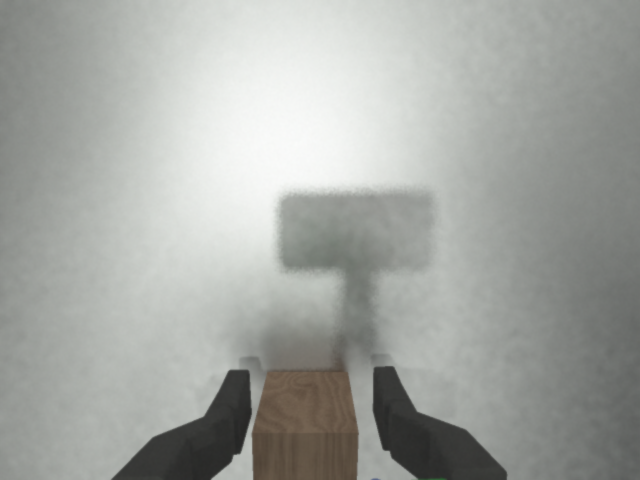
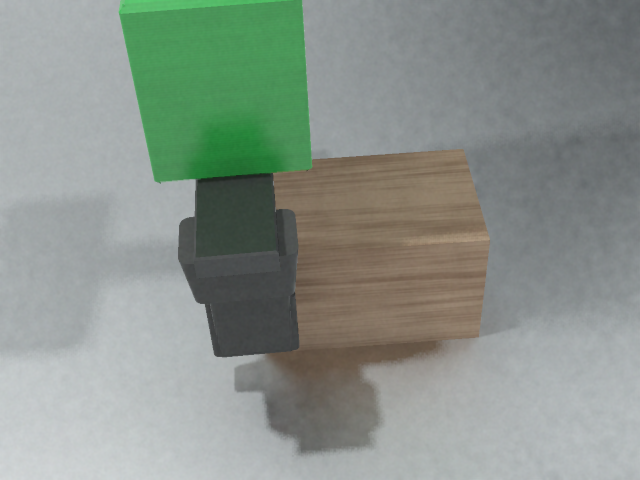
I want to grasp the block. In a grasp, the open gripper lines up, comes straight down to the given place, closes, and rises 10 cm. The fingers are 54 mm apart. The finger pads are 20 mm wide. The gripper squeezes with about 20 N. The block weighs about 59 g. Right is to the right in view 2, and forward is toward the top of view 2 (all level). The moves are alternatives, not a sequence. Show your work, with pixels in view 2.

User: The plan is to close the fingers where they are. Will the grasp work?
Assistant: Open fingertips: (250, 201) and (255, 328)
Their height above the table: 16 mm
Way in: clear.
The fingers overlap it by 22 mm from their tips.
Width at the pads: 40 mm
Once gripped, the pads press on it head-on.
Weight: about 59 g
Center of mass: (363, 250), 30 mm horizontally from the middle of where it's gripped
The pads can hold that.
Answer: Yes.

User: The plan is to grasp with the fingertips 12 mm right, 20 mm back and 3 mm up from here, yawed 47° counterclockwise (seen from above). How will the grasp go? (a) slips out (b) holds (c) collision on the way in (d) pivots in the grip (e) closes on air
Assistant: Open fingertips: (219, 262) and (370, 345)
Their height above the table: 19 mm
Way in: clear.
The fingers overlap it by 19 mm from their tips.
They meet a corner or a slope.
That's too steep for friction to hold.
Answer: a

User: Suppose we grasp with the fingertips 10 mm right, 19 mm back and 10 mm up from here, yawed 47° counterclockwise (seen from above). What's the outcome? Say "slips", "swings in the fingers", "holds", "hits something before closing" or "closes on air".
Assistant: Open fingertips: (209, 243) and (361, 325)
Their height above the table: 26 mm
Way in: clear.
The fingers overlap it by 13 mm from their tips.
They meet a corner or a slope.
That's too steep for friction to hold.
Answer: slips

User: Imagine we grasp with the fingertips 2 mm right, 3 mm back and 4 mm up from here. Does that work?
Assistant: Open fingertips: (254, 197) and (261, 325)
Their height above the table: 20 mm
Way in: clear.
The fingers overlap it by 18 mm from their tips.
Width at the pads: 39 mm
Once gripped, the pads press on it head-on.
Weight: about 59 g
Center of mass: (363, 250), 29 mm horizontally from the middle of where it's gripped
The pads can hold that.
Answer: Yes.

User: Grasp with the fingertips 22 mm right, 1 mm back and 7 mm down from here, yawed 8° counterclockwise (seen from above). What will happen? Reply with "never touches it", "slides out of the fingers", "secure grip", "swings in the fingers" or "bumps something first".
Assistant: Open fingertips: (308, 220) and (350, 344)
Their height above the table: 9 mm
Way in: clear.
The fingers overlap it by 30 mm from their tips.
Width at the pads: 43 mm
Once gripped, the pads press on it about 10° from head-on.
Weight: about 59 g
Center of mass: (363, 250), 11 mm horizontally from the middle of where it's gripped
The pads can hold that.
Answer: secure grip
